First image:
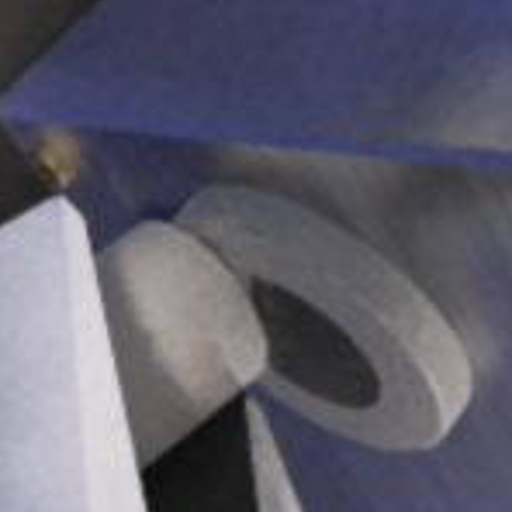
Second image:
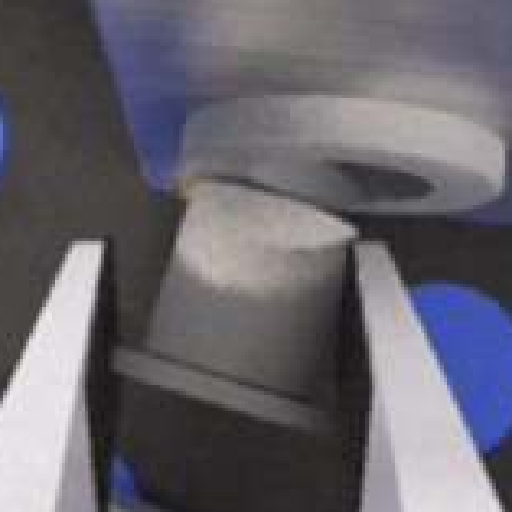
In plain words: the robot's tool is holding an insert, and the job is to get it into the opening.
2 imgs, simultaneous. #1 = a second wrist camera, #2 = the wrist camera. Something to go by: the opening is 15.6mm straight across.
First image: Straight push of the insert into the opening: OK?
Not yet. Swing the insert's rear end 10 deg to the right and 6 deg further from the camera, pivoting on its leading end. Move the insert 8 mm to the right and 2 mm nearer to the camera. Then push it straight in.
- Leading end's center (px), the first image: [195, 301]
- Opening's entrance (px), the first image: [296, 342]
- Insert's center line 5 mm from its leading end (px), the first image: [148, 337]
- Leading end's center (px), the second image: [277, 210]
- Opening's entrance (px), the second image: [341, 181]
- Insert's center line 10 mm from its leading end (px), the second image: [242, 318]
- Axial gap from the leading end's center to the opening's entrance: 2 mm
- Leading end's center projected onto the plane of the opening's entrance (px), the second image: [278, 191]
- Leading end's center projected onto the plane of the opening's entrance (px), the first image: [209, 286]
